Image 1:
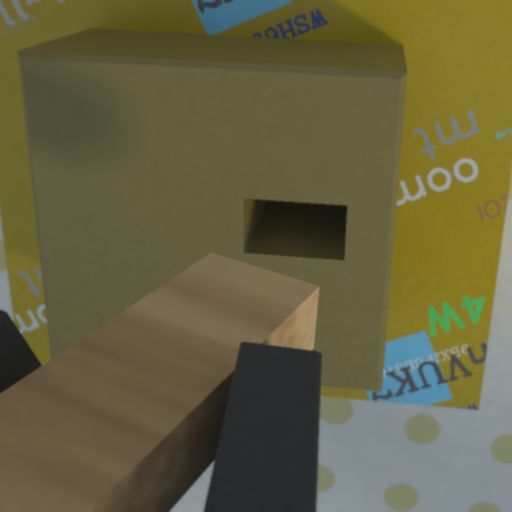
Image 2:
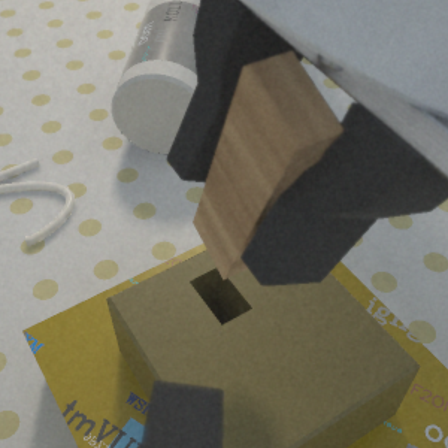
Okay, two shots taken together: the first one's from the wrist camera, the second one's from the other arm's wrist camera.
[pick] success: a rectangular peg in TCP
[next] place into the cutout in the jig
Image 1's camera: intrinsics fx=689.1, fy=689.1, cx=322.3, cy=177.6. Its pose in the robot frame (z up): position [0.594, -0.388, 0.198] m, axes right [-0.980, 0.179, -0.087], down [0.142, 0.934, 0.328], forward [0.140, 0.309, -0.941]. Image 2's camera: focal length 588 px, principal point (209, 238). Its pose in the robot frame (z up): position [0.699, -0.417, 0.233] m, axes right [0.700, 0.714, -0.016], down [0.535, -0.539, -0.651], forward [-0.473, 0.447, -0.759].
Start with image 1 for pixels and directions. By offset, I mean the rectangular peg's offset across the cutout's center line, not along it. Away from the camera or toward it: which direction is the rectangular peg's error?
Away from the camera.
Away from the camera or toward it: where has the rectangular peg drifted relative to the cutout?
Away from it
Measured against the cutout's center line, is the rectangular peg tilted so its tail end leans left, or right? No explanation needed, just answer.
left
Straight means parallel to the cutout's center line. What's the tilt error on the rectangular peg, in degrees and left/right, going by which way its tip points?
19° right
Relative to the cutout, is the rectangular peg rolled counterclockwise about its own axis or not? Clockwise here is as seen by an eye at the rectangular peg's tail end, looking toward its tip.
no
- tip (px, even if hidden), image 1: (264, 296)
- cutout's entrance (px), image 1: (294, 229)
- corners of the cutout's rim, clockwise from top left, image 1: (243, 198), (347, 205), (344, 260), (243, 253)
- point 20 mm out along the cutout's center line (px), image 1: (279, 276)
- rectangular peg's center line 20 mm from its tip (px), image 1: (191, 360)
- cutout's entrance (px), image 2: (220, 294)
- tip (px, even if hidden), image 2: (223, 244)
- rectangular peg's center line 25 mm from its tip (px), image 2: (241, 207)
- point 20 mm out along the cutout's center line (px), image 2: (220, 256)
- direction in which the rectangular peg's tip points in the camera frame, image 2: [-0.16, 0.39, 0.91]
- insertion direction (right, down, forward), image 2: [0.02, 0.65, 0.76]
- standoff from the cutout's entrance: 27 mm
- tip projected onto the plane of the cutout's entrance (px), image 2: (223, 297)
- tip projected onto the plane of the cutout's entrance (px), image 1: (287, 230)
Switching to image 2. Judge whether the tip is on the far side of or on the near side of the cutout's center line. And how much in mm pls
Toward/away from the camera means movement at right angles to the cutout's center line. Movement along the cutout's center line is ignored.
1 mm to the near side
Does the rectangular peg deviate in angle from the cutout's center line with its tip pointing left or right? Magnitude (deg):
10 degrees left
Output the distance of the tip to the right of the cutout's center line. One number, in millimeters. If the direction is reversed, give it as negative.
1
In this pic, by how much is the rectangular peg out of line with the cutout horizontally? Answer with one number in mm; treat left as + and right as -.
-1 mm
